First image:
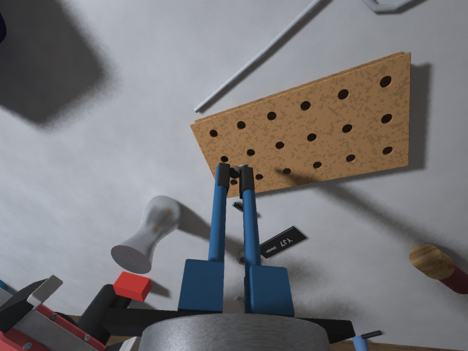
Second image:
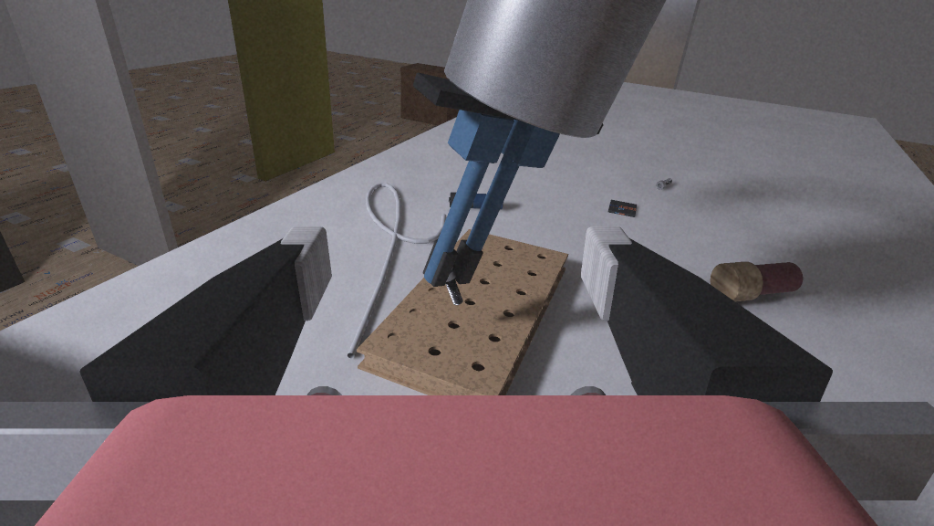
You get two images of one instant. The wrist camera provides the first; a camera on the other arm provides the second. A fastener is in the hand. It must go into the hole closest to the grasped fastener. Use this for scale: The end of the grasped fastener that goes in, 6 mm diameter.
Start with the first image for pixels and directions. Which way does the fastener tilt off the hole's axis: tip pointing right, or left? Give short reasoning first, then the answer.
Tip at [245, 167]
20 mm back along its center line: [235, 172]
If it were straight, that would be at [241, 179]
The difference has a component of 7.9 px left
At about 1.34 px/mm, that's 7.9 / 1.34 = 5.9 mm
Its back end leans asin(5.9 / 20) = 17° that way, so its tip points right
Answer: Right
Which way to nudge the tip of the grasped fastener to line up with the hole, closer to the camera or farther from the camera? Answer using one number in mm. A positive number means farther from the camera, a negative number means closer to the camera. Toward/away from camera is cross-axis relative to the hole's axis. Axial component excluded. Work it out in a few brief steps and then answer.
The first image: tip at [245, 167], hole at [250, 152]
The second image: tip at [458, 302], hole at [453, 324]
Let g be the gap along the axis, d the offset away from the first image's camera, and s the offset to the right in the first image
s ≈ -0.7 mm
In the first image it looks 12.3 mm out along the axis: 0.44 g + 0.9 d = 12.3
In the second image it looks 12.8 mm out along the axis: 0.78 g - 0.52 d + 0.35 s = 12.8
Solving: g = 19.5 mm, d = 4.1 mm
Answer: -4.1
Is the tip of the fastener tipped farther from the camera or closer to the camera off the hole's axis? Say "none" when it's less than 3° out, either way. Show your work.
Tip at [245, 167]
20 mm back along its center line: [235, 172]
If it were straight, that would be at [241, 179]
The difference has a component of 4.4 px closer to the camera
At about 1.12 px/mm, that's 4.4 / 1.12 = 3.9 mm
Its back end leans asin(3.9 / 20) = 11° that way, so its tip points farther from the camera
Answer: Farther
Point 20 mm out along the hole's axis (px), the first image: [247, 163]
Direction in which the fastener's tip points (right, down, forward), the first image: [0.42, -0.25, 0.87]
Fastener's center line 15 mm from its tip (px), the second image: [450, 281]
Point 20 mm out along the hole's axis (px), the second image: [455, 297]
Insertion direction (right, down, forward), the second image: [-0.05, 0.85, 0.52]
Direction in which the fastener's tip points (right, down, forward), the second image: [0.30, 0.82, 0.49]
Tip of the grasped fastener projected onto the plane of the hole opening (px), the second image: [456, 328]
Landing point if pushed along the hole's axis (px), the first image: [248, 156]
